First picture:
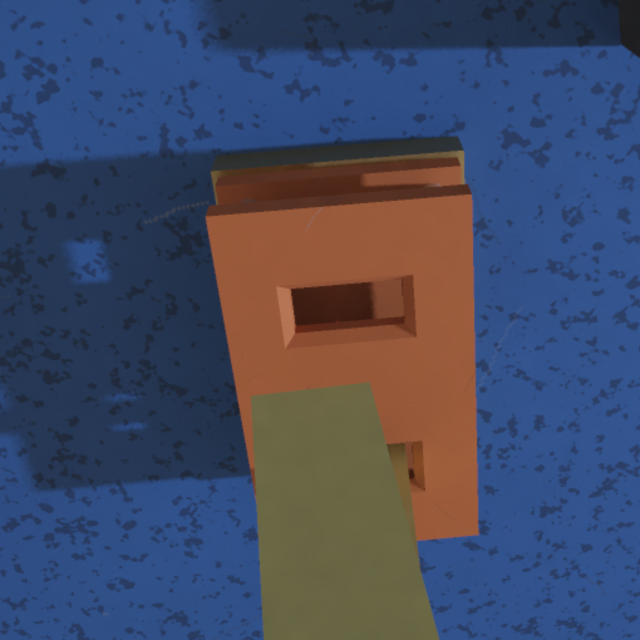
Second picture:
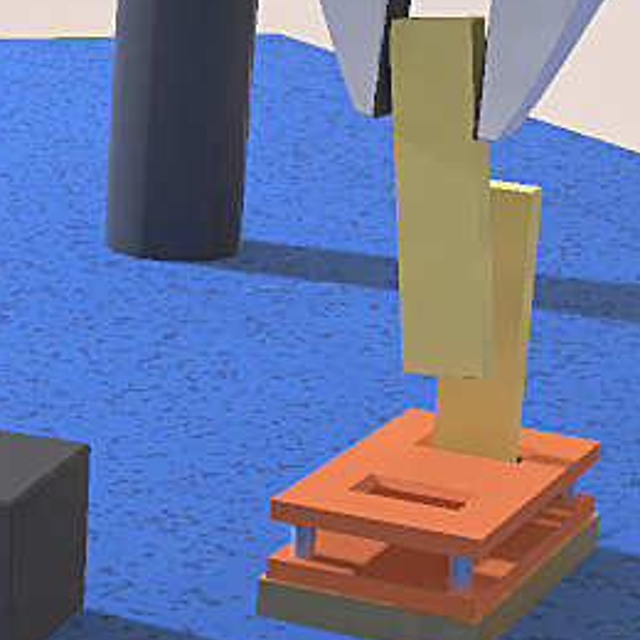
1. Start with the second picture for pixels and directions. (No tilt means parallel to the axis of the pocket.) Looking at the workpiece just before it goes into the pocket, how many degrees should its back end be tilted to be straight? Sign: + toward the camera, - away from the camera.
+2.5°

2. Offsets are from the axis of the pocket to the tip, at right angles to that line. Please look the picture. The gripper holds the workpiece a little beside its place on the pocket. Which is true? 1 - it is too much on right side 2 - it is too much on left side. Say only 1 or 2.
1

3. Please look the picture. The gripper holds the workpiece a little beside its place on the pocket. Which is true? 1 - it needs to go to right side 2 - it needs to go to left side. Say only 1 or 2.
2

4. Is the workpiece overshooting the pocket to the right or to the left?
right

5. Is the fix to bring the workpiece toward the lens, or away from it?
Away from the lens, 3 mm.

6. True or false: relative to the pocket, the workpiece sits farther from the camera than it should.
False

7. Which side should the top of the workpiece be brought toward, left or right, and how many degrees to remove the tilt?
Right, 6.6°
